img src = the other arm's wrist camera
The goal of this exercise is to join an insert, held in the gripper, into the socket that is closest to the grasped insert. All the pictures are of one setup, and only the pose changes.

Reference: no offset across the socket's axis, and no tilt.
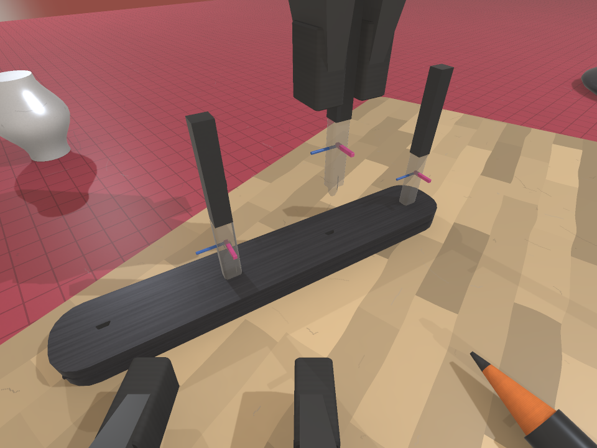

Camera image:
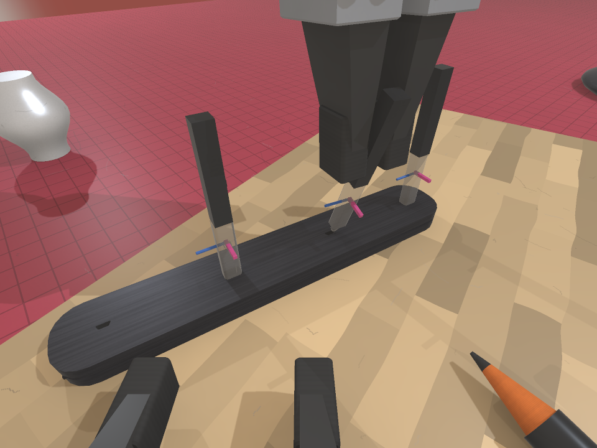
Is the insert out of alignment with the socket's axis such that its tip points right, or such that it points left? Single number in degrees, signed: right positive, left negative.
-12

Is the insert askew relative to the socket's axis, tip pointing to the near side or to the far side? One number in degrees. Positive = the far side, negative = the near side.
12

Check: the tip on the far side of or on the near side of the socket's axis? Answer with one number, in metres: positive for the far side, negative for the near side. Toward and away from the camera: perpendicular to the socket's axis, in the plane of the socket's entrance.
0.0013

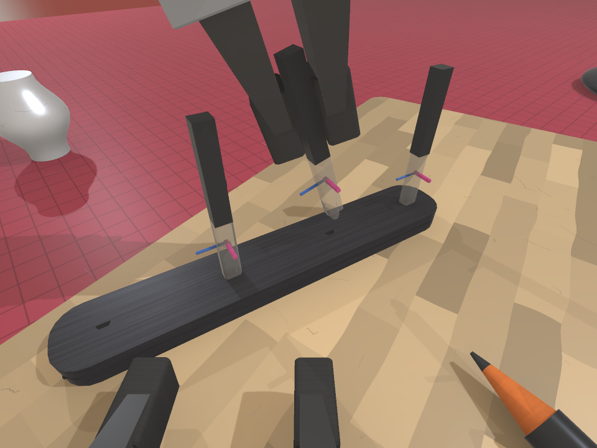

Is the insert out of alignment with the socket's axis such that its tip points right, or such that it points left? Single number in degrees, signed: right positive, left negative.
14

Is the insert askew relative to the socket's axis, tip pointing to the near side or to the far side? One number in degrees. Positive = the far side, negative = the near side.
10

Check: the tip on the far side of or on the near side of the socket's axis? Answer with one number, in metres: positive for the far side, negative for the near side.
-0.0028
